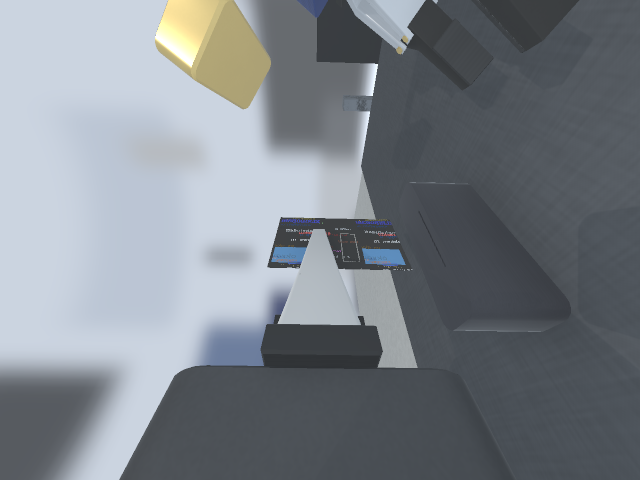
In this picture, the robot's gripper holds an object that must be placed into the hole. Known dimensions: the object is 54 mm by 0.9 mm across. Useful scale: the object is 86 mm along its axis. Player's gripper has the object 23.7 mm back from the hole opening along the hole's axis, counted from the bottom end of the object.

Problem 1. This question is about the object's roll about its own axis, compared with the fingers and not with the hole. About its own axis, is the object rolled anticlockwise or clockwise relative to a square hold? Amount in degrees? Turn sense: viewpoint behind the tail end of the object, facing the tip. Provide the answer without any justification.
Clockwise, 6°
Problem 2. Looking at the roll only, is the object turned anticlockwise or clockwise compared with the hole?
Anticlockwise
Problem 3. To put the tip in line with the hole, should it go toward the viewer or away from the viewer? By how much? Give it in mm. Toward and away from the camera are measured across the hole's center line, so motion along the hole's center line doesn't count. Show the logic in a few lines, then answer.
Tip at [399, 241], hole at [430, 235]
Gap along the axis ≈ 23.7 mm
Pushed straight in, it lands at [433, 242]
Its miss has a component of 3.4 px toward the viewer
Scale that way ≈ 0.76 px/mm
Offset = 3.4 / 0.76 = 4.5 mm
So: Away, 4.5 mm
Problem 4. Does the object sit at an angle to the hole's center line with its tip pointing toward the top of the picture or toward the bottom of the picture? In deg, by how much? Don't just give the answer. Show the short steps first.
Tip at [399, 241]
50 mm back along its center line: [327, 240]
If it were straight, that would be at [327, 240]
The difference has a component of 0.0 px toward the bottom of the picture
At about 1.45 px/mm, that's 0.0 / 1.45 = 0.0 mm
Its tail end leans asin(0.0 / 50) = 0° that way
So: 0°
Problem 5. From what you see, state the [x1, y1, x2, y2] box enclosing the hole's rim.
[418, 211, 445, 265]
